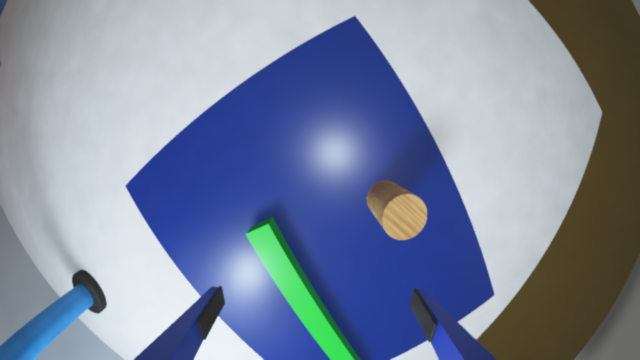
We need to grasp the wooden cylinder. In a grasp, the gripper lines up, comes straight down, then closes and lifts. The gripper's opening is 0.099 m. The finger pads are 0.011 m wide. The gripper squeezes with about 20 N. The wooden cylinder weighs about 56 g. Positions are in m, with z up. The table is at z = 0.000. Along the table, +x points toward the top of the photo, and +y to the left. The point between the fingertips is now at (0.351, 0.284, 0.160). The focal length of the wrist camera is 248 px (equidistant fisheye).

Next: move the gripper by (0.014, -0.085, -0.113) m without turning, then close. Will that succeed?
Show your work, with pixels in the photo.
Open fingertips: (357, 210) and (452, 209)
Their height above the table: 0.046 m
Way in: clear.
The fingers overlap it by 0.025 m from their tips.
Width at the pads: 0.040 m
Once gripped, the pads press on it head-on.
Weight: about 56 g
Center of mass: (393, 206), 0.001 m horizontally from the middle of where it's gripped
The pads can hold that.
Answer: Yes.
